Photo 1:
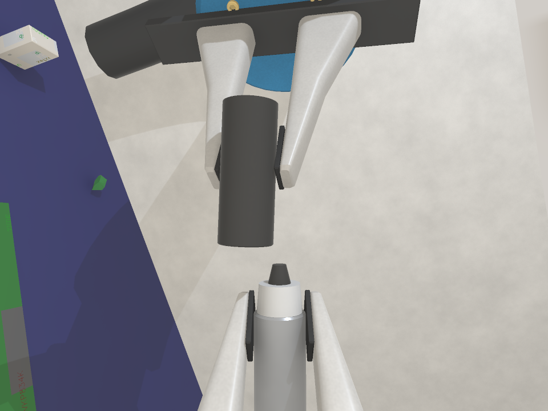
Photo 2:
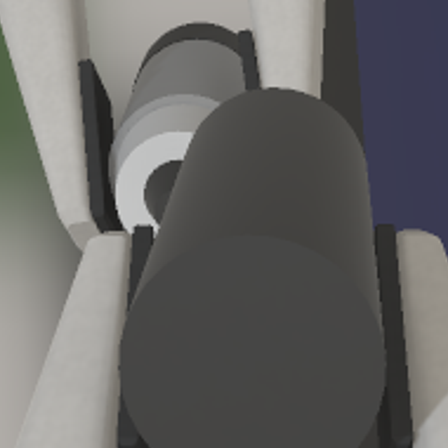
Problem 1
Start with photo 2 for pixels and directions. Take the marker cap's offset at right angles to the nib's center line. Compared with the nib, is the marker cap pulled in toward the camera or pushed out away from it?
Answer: Pulled in
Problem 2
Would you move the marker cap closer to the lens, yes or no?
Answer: No
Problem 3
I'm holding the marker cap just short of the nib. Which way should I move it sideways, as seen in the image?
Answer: Left.
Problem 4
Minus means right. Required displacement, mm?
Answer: 8.5 mm
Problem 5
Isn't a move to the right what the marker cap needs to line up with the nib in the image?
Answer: No
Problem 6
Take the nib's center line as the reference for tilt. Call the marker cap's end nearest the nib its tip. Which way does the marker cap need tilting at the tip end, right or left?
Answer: Left
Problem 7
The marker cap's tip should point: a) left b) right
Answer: a
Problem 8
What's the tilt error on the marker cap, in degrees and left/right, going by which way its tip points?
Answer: 2.5° right
